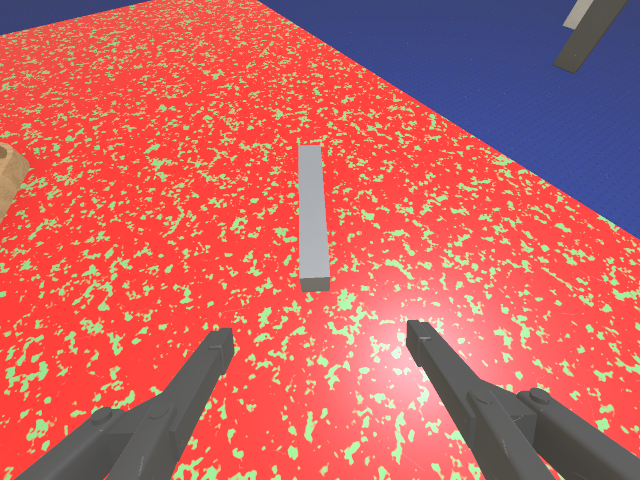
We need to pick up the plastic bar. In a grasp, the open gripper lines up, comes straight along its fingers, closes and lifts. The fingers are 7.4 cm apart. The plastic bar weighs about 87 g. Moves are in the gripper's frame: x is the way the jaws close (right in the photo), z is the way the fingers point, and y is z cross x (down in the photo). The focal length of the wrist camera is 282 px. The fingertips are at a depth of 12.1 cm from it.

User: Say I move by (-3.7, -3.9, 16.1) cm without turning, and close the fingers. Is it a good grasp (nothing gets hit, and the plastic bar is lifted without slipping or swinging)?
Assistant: No.
